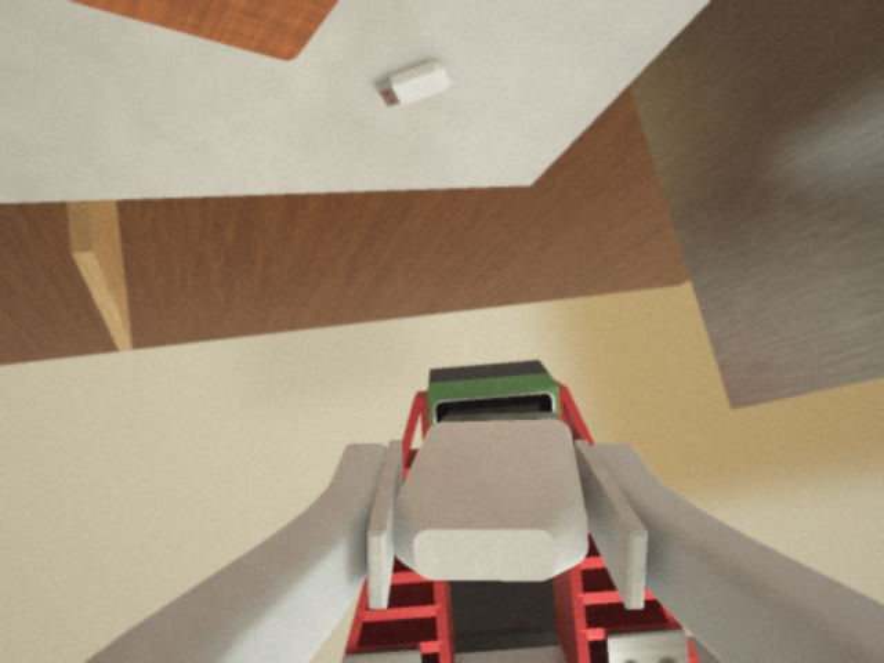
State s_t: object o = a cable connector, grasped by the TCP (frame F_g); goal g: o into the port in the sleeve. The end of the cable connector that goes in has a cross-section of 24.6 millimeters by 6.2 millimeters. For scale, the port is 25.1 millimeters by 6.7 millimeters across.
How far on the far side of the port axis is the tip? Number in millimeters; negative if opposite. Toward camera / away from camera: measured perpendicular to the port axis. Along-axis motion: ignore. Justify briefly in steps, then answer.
Tip at x=500, y=427, port at x=494, y=413
Gap along the axis ≈ 4.2 mm
Pushed straight in, it lands at x=499, y=421
Its miss has a component of 9.2 px further from the camera
Scale that way ≈ 4.49 px/mm
Offset = 9.2 / 4.49 = 2.0 mm
=> 2.0
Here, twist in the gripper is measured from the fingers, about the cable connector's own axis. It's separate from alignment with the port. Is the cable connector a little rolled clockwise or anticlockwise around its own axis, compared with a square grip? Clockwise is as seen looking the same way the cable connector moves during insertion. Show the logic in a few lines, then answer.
Across its tip, its midline runs from x=442, y=428 to x=560, y=425
Square in the fingers, that would run from x=442, y=424 to x=560, y=430
So it's rolled about 4° anticlockwise
=> Anticlockwise
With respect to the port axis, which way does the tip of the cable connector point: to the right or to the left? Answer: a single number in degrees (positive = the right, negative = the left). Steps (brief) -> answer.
Tip at x=500, y=427
50 mm back along its center line: x=484, y=554
If it were straight, that would be at x=535, y=546
The difference has a component of 52.5 px to the left
At about 7.66 px/mm, that's 52.5 / 7.66 = 6.9 mm
Its rear end leans asin(6.9 / 50) = 8° that way, so its tip points to the right
=> 8
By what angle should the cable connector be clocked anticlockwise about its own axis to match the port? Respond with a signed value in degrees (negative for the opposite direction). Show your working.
Across its tip, its midline runs from x=442, y=428 to x=560, y=425
Matched to the port, that would run from x=442, y=429 to x=560, y=425
So it's rolled about 1° clockwise
=> 1
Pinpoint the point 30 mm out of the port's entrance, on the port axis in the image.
x=508, y=464
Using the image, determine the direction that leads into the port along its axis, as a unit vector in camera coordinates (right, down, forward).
[0.00, -0.16, 0.99]
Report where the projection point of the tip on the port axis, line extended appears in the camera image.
x=496, y=418
